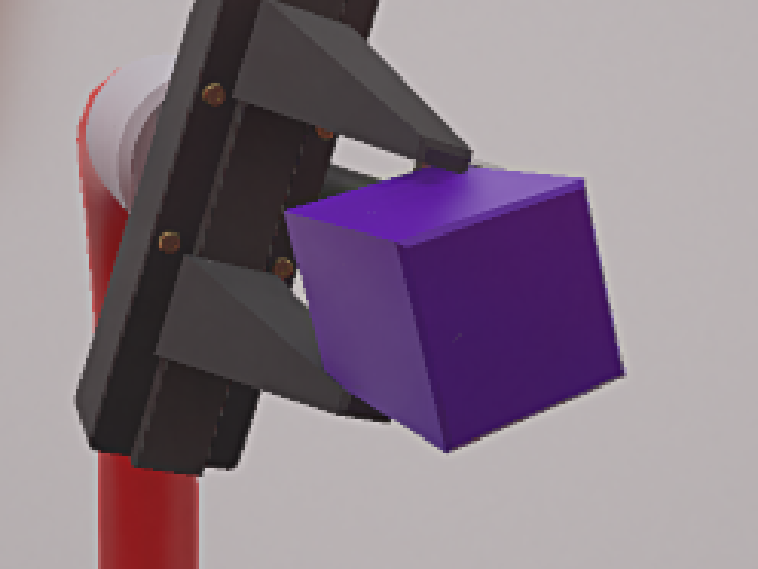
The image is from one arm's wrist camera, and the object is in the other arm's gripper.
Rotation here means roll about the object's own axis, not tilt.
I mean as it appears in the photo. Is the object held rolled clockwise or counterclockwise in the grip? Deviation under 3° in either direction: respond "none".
Counterclockwise

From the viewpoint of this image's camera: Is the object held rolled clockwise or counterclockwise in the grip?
Counterclockwise

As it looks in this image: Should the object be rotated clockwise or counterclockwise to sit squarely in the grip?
Clockwise
